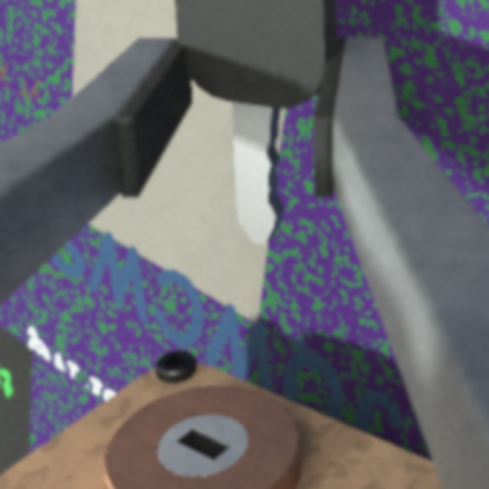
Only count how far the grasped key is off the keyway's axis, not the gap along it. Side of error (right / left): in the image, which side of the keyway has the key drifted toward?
Right
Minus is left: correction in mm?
-9.7 mm
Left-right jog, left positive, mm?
9.7 mm
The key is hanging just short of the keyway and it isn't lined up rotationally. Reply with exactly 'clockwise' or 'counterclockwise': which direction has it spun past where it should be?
counterclockwise
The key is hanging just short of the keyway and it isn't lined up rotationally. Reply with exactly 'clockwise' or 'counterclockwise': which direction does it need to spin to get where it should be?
clockwise
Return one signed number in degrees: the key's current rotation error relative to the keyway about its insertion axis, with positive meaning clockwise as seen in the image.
-11
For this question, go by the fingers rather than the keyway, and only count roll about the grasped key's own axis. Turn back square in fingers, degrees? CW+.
-22°
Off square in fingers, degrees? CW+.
+22°
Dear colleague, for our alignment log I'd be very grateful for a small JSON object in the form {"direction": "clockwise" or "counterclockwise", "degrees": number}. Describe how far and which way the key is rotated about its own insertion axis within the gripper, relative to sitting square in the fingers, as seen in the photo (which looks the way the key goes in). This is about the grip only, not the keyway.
{"direction": "clockwise", "degrees": 22}
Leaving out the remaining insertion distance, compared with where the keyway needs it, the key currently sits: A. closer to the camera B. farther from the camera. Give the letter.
B
